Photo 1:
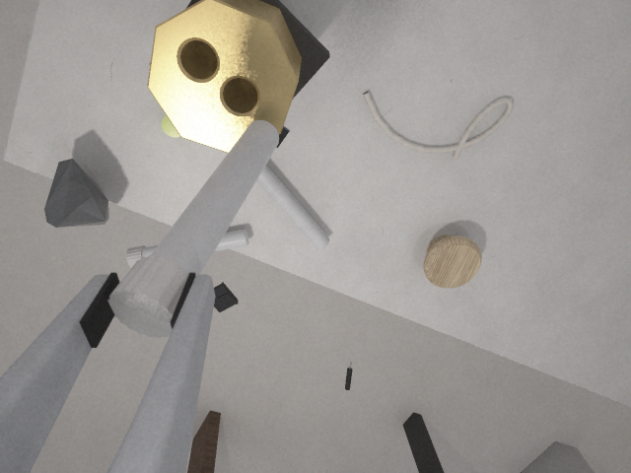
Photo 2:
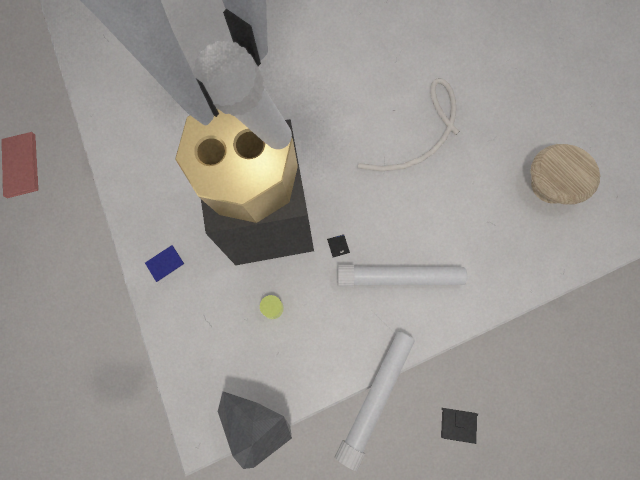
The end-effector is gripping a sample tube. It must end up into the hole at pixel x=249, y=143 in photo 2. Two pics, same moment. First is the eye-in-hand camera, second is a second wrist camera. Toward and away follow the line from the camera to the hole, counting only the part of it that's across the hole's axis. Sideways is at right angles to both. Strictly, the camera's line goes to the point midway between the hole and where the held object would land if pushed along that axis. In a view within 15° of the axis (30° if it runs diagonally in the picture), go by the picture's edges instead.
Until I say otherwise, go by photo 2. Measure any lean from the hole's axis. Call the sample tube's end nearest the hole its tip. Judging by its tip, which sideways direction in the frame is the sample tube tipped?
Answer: Right

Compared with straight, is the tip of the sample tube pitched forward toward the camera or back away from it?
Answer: The tip is pitched back away from the camera.

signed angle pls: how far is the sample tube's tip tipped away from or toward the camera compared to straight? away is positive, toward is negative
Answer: +11.5°

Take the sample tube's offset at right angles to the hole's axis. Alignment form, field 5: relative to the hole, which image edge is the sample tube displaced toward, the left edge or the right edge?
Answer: Right edge

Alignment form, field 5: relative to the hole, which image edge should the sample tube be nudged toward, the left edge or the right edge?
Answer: Left edge

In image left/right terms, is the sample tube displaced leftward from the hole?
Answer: No
